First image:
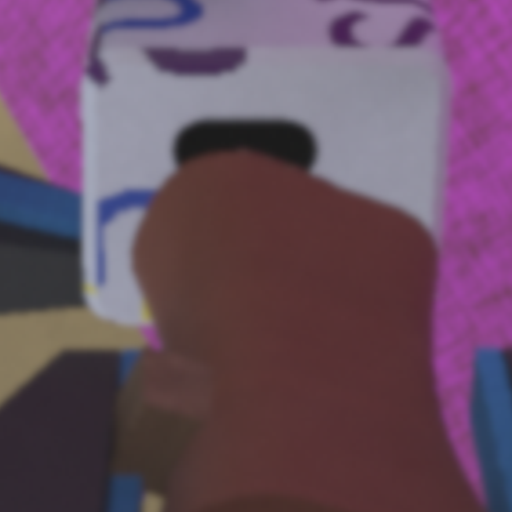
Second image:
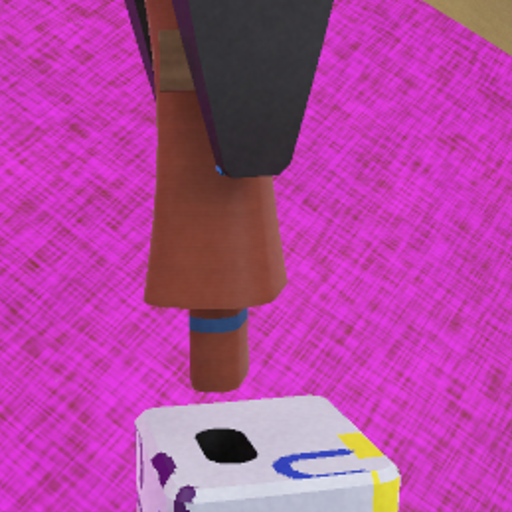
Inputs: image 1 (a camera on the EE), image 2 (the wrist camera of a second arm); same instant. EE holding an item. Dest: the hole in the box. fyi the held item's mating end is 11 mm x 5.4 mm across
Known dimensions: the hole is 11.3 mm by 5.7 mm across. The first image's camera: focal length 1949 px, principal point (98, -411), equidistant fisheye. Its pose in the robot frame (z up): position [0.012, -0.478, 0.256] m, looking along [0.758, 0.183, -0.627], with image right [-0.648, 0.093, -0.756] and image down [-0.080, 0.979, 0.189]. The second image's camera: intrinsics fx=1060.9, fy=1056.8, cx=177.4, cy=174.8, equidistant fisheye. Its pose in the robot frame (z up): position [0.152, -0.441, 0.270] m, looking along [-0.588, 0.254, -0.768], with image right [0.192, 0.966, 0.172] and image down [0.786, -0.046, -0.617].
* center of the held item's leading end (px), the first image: (275, 193)
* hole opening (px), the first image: (245, 151)
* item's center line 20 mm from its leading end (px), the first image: (297, 340)
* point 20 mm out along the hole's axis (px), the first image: (248, 285)
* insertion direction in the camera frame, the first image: [0.06, -0.19, 0.98]
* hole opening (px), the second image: (225, 445)
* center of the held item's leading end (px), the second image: (220, 380)
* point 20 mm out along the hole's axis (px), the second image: (223, 267)
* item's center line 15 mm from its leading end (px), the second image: (217, 245)
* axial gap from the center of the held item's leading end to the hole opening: 6.9 mm
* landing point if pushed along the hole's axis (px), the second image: (221, 438)
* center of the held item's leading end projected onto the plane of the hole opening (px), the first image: (273, 150)
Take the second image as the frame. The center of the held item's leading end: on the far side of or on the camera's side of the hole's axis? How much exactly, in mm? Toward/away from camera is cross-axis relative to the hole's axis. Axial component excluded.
far side, 2.1 mm
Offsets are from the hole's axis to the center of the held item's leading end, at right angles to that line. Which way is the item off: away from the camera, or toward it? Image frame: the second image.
away
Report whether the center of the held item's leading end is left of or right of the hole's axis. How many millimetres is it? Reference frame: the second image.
left, 0.5 mm
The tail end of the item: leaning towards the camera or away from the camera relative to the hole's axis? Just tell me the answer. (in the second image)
away
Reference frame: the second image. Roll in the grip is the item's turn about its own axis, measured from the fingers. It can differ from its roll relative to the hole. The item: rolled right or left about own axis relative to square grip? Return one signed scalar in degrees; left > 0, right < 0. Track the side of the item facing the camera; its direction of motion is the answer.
23
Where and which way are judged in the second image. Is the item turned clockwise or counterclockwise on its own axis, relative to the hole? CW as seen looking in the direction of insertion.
clockwise
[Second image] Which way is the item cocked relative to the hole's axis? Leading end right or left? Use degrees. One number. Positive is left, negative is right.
0
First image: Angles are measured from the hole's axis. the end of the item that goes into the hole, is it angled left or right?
left
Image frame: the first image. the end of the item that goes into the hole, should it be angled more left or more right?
right
